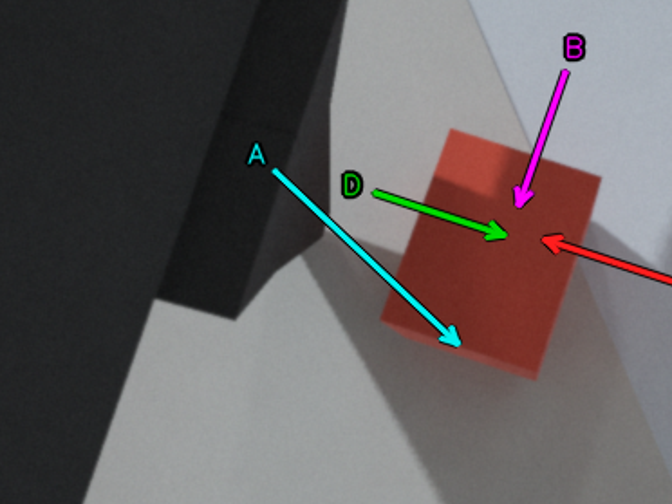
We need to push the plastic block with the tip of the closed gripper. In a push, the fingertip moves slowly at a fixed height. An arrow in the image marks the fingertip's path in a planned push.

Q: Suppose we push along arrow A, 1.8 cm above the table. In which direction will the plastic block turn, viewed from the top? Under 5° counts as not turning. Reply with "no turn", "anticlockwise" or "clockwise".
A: anticlockwise
